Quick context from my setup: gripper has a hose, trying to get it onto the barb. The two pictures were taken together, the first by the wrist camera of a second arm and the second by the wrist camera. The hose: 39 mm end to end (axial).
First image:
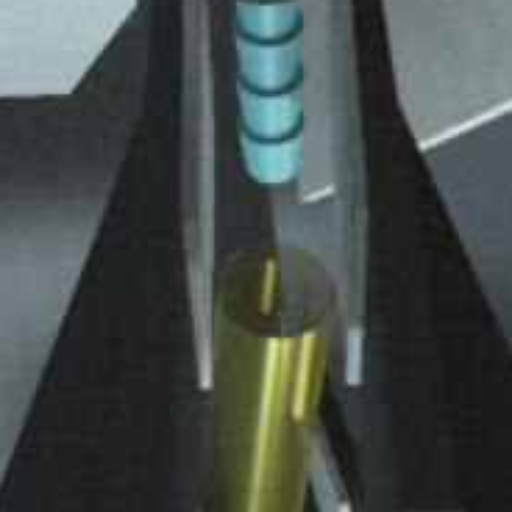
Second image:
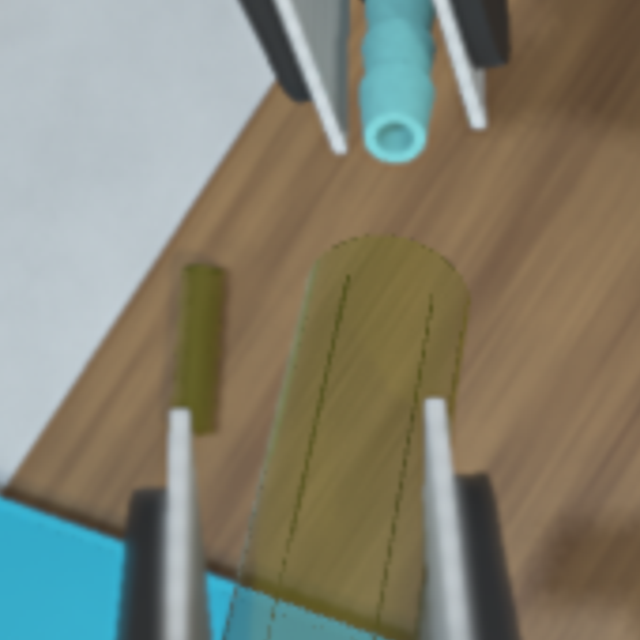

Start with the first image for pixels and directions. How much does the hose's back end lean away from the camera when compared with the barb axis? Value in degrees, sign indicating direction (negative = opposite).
-1.3
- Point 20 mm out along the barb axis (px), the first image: [276, 314]
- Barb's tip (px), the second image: [394, 137]
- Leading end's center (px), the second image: [388, 294]
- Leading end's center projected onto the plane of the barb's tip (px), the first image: [273, 163]
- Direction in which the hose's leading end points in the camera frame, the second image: [0.12, -0.71, 0.69]
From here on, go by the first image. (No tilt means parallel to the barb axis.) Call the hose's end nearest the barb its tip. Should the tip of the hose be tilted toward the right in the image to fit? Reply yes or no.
no
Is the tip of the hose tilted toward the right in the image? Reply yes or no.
yes
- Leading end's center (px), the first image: [276, 287]
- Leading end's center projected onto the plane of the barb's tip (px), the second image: [395, 137]
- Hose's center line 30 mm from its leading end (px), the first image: [253, 480]
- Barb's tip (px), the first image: [272, 163]
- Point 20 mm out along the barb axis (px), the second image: [385, 337]
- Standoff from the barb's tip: 16.1 mm
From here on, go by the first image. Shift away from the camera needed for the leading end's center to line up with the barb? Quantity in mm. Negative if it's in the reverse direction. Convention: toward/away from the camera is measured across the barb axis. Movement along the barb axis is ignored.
0.0
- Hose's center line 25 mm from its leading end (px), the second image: [329, 601]
